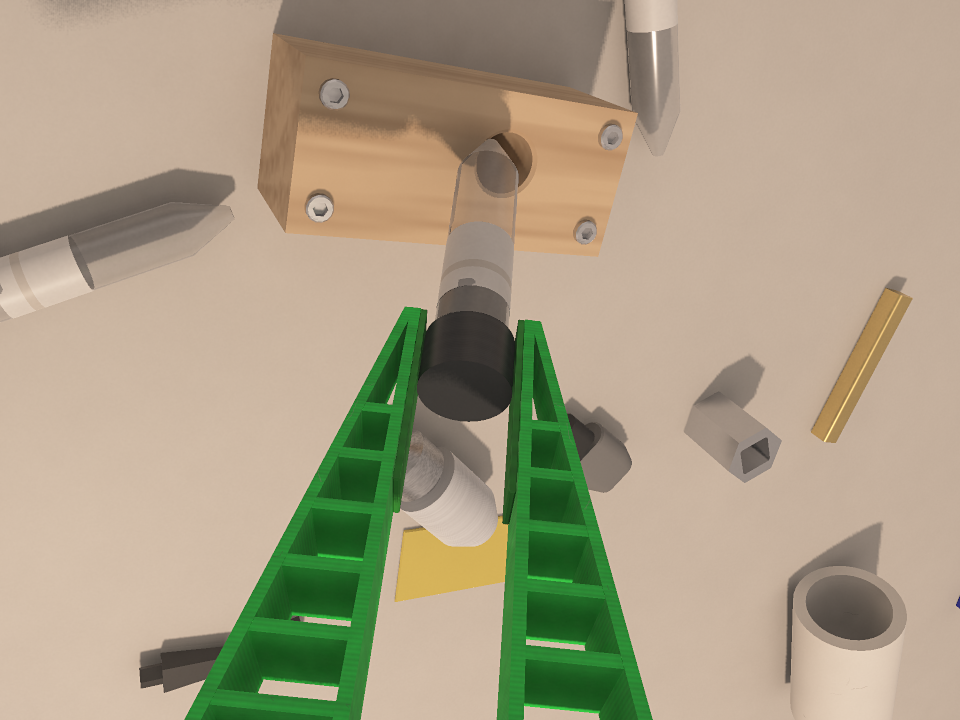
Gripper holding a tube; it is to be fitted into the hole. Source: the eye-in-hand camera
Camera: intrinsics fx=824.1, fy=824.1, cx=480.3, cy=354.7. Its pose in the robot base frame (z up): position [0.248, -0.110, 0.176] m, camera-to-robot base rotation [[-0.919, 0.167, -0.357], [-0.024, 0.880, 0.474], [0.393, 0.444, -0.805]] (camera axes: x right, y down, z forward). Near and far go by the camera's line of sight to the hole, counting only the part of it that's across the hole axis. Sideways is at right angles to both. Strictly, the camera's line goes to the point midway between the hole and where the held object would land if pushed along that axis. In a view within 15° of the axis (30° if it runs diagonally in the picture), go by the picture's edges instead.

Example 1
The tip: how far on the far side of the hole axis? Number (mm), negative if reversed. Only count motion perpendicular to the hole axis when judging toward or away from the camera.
-5.5

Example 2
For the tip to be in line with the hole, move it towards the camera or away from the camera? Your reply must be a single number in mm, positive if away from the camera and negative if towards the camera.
5.5

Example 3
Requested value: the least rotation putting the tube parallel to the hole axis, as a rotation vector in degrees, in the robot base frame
[21, -26, 0]

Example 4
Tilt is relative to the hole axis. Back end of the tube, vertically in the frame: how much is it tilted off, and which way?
30.9°, down

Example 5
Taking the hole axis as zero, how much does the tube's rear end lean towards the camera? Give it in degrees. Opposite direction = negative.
12.3
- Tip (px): [491, 145]
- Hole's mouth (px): [506, 164]
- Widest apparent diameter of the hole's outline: 63 px
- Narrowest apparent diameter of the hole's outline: 54 px
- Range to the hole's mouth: 16.8 cm
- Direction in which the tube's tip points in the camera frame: [0.07, -0.74, 0.67]
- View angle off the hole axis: 29.3°

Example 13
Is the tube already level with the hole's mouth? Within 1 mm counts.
Yes
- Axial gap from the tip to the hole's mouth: 0.9 mm
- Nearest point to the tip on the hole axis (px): [508, 165]
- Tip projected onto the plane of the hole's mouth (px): [489, 143]
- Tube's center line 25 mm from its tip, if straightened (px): [550, 180]
